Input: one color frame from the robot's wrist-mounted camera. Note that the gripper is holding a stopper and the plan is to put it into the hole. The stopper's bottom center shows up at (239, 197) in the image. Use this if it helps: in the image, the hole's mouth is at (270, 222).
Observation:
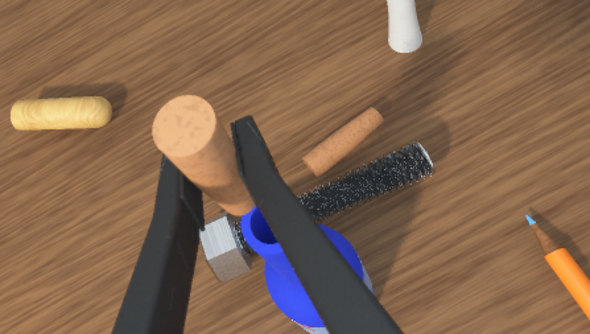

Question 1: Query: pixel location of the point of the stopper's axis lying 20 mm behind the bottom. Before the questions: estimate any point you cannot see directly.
(215, 166)
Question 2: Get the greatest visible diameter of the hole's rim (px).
42
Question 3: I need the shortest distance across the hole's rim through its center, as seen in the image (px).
41
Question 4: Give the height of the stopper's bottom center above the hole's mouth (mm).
29.7
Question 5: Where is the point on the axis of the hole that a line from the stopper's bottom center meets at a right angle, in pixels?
(239, 186)
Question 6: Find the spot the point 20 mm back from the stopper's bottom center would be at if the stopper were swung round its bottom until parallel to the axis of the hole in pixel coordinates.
(211, 165)
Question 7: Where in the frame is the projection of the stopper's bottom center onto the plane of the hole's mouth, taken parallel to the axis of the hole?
(270, 232)
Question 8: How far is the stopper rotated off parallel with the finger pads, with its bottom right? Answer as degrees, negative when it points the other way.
-2.9
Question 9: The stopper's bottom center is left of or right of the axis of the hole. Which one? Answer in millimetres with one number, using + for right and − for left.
-0.3
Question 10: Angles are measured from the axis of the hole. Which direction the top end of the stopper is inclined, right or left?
It is inclined to the right.
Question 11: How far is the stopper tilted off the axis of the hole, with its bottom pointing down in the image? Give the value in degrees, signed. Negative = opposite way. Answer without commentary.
-1.0
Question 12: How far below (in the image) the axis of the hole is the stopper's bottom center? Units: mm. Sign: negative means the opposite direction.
2.6
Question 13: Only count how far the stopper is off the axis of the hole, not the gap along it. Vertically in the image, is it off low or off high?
Low
